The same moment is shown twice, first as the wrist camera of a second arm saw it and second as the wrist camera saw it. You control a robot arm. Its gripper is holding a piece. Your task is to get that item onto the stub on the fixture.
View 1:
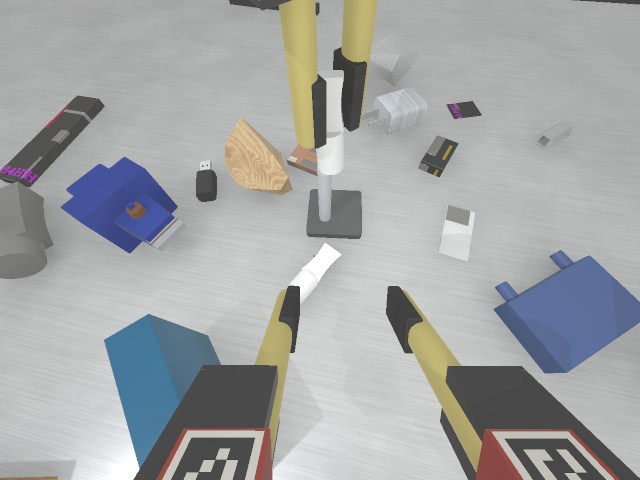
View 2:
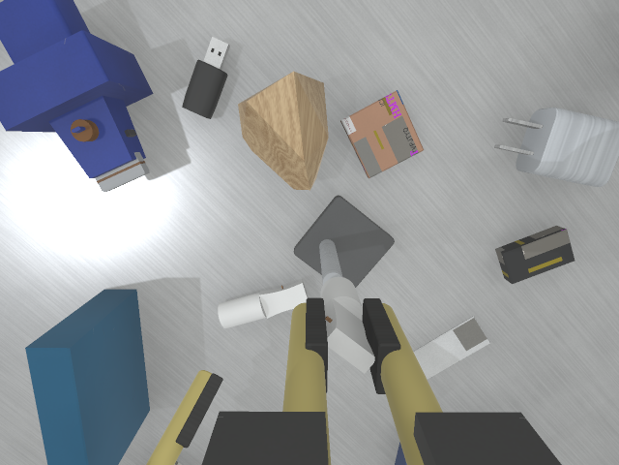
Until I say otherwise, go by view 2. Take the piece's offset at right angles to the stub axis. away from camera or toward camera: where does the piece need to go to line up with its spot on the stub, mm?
toward camera, 3.9 mm

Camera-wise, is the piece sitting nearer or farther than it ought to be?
farther

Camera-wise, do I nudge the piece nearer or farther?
nearer

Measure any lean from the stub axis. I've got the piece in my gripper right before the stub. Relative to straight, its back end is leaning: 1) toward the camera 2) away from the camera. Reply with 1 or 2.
1

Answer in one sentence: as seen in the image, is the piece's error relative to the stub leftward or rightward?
Its error is rightward.
